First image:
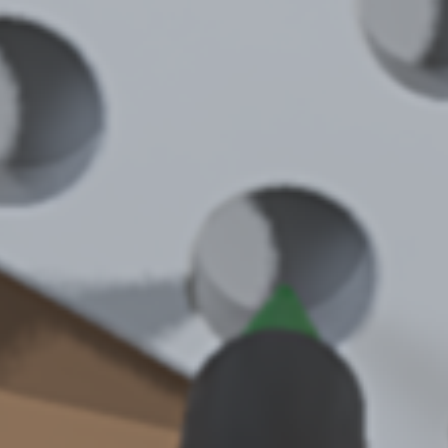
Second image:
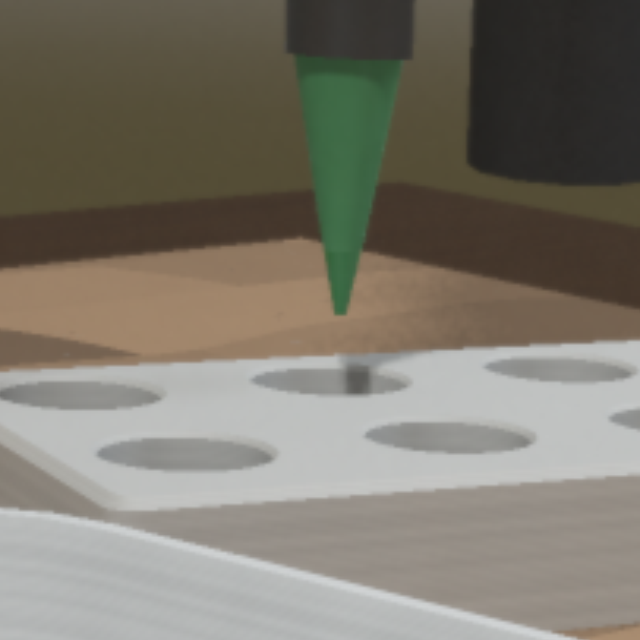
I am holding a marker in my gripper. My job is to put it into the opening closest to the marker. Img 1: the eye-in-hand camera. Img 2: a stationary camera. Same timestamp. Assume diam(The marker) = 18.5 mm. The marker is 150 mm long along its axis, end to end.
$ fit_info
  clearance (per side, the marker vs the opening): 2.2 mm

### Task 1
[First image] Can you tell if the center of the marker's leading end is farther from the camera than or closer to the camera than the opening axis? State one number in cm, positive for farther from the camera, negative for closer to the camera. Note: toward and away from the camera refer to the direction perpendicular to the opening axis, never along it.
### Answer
-0.15

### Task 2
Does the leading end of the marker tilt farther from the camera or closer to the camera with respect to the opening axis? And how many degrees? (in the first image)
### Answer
closer, 1°

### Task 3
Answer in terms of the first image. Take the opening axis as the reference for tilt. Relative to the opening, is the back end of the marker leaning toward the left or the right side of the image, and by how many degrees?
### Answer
Toward the left side, 2 degrees

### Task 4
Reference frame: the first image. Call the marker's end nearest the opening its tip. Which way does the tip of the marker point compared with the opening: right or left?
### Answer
Right
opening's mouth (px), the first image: (283, 279)
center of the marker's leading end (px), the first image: (284, 291)
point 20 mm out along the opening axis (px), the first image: (285, 331)
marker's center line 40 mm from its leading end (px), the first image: (275, 422)
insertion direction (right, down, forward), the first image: [0.00, -0.43, 0.90]
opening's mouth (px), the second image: (329, 378)
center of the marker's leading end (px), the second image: (340, 314)
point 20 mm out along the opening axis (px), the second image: (333, 244)
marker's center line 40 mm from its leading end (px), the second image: (349, 38)
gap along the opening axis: 0.98 cm
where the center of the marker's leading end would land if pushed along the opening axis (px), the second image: (338, 380)
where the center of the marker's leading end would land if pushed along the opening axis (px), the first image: (283, 266)

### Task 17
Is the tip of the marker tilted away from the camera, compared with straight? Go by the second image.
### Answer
No
